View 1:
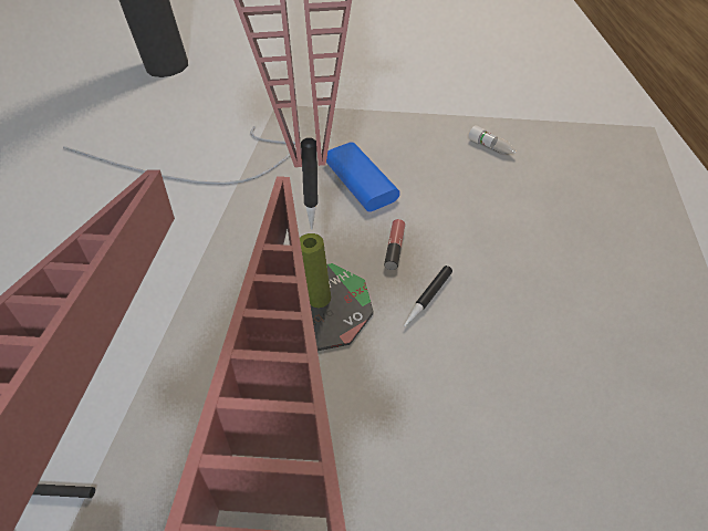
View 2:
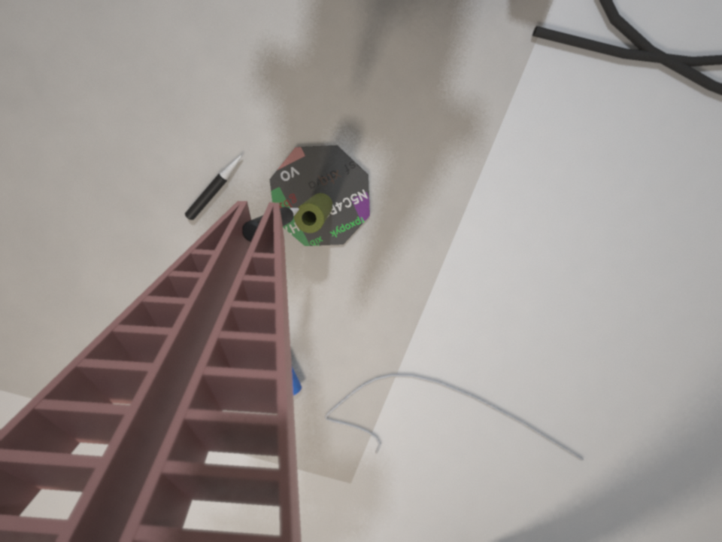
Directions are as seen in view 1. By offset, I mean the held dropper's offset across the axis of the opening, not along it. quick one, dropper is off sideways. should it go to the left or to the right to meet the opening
to the left
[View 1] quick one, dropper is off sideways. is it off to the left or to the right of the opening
to the right
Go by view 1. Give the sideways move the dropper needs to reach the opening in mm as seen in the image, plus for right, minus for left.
-2.3 mm
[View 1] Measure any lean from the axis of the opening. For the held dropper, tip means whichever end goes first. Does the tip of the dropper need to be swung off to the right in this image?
Yes.
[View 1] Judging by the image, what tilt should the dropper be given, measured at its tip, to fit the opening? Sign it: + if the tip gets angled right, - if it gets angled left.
5°
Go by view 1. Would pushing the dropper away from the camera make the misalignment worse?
No
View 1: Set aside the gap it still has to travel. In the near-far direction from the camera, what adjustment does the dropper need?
Move it farther from the camera.
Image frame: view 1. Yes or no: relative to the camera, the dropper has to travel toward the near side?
No
